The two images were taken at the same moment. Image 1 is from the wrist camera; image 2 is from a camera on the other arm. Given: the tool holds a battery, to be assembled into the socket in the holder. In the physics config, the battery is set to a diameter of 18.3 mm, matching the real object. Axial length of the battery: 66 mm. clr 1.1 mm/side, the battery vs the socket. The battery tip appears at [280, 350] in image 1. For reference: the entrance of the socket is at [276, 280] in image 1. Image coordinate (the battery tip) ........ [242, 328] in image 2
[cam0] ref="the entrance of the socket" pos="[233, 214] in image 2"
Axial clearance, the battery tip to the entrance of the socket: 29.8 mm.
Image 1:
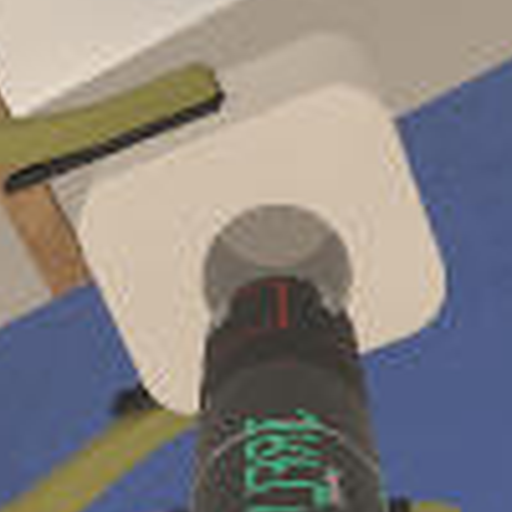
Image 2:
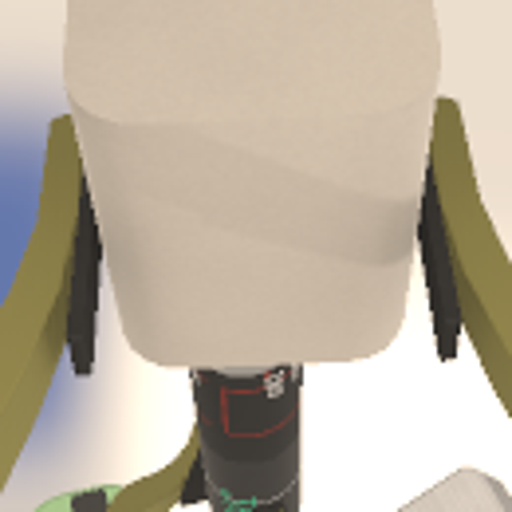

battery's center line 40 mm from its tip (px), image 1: [286, 488]
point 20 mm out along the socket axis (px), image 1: [278, 326]
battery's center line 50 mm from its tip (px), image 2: [252, 464]
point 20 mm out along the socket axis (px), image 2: [239, 295]
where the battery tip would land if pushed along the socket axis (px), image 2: [234, 213]
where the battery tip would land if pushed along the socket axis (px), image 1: [277, 278]
